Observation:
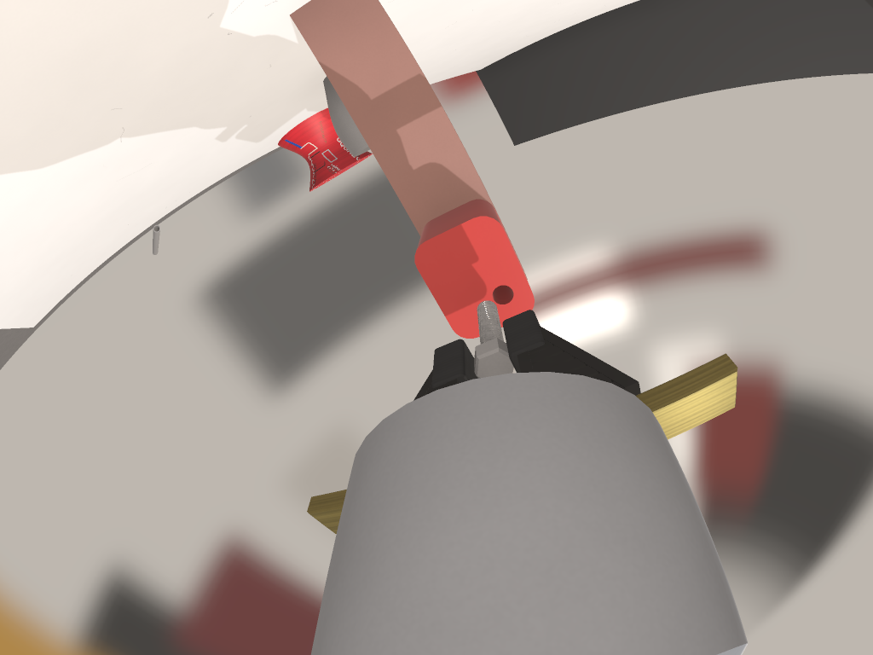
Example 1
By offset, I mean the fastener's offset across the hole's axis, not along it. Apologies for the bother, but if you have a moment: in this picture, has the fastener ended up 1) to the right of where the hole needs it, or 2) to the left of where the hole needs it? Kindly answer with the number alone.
2
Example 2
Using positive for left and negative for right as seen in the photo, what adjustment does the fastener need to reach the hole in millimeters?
-7.2 mm
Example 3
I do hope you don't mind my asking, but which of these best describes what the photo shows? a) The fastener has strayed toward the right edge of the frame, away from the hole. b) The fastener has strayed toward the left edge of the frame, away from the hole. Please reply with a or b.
b
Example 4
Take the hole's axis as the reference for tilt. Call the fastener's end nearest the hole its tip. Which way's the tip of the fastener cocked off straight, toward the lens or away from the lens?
Toward
